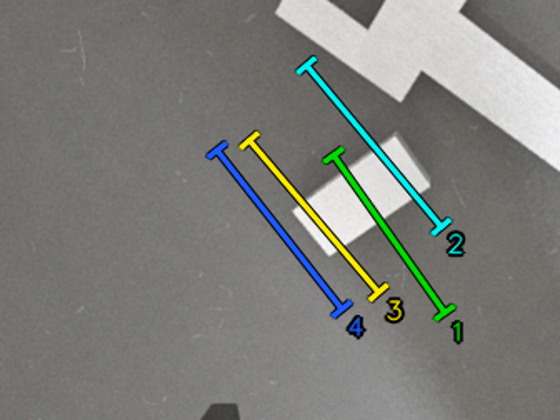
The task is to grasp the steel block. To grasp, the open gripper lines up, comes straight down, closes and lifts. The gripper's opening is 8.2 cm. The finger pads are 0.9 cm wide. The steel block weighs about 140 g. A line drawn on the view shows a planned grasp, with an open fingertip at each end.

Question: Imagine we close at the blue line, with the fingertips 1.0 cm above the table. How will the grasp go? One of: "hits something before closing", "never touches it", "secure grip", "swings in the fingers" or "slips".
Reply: never touches it
